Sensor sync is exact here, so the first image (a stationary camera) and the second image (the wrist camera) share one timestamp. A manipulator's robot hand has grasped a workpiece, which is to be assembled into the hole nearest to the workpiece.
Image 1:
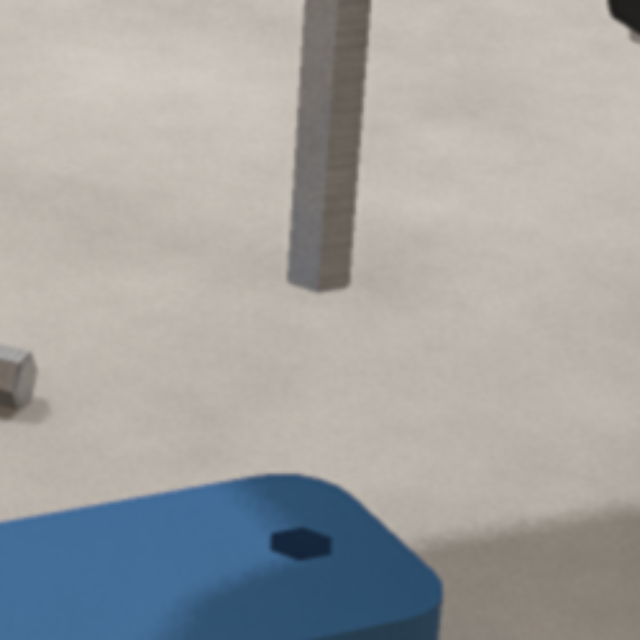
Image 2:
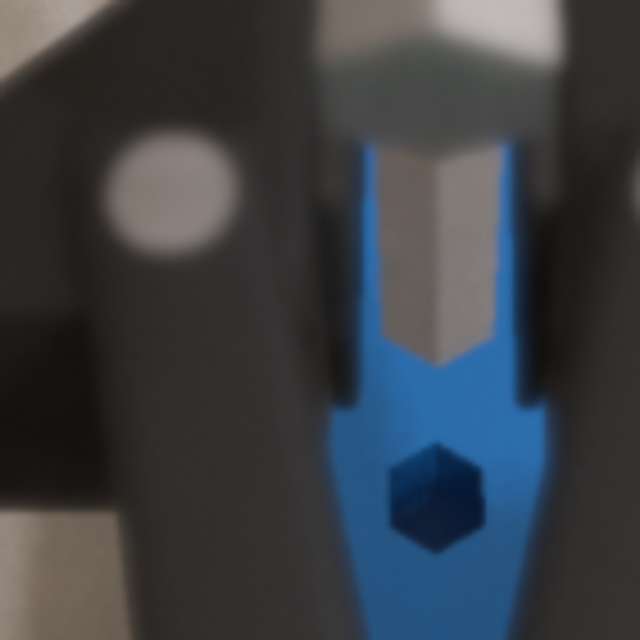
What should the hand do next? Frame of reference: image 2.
It's lined up and straight, so slide it straight in.
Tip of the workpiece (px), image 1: [318, 280]
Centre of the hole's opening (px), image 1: [301, 543]
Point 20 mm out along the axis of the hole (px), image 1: [312, 387]
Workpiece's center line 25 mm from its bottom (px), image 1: [333, 59]
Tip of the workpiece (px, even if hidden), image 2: [437, 308]
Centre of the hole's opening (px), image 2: [436, 497]
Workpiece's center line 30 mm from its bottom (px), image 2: [437, 68]
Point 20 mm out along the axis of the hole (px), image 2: [435, 391]
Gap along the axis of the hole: 33 mm
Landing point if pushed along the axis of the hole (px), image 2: [437, 496]
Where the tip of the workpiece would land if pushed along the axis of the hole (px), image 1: [300, 543]
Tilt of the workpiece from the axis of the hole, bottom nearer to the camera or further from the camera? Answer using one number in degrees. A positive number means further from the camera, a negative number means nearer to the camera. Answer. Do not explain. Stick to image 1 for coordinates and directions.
0
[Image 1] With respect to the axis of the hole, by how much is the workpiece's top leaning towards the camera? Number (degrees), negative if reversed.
0
